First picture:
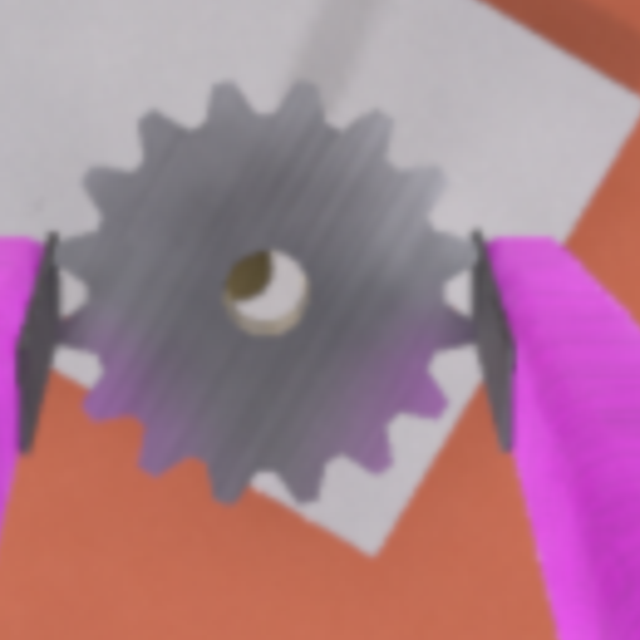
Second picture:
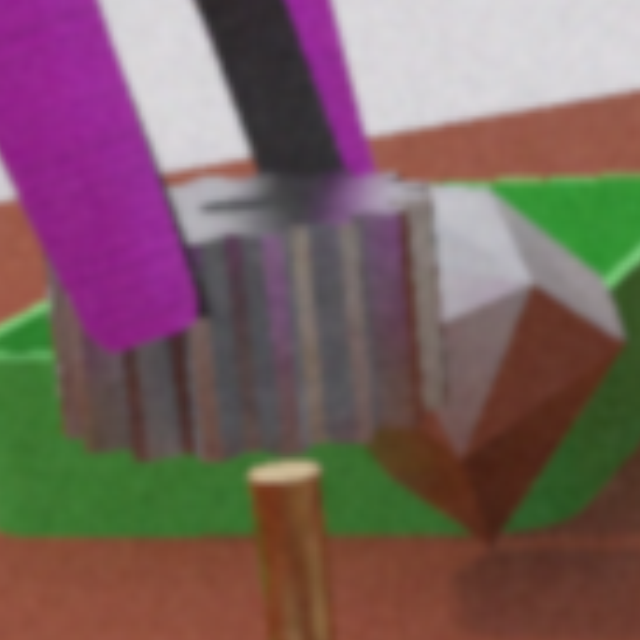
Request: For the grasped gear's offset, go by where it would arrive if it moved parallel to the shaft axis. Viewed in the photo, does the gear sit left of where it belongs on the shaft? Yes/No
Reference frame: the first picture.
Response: No
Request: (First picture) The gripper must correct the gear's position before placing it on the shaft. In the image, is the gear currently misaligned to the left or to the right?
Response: To the right
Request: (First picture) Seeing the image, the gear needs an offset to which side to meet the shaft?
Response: The left
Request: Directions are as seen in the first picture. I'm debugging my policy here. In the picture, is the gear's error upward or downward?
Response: Downward
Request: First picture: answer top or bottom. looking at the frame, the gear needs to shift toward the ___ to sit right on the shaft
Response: top
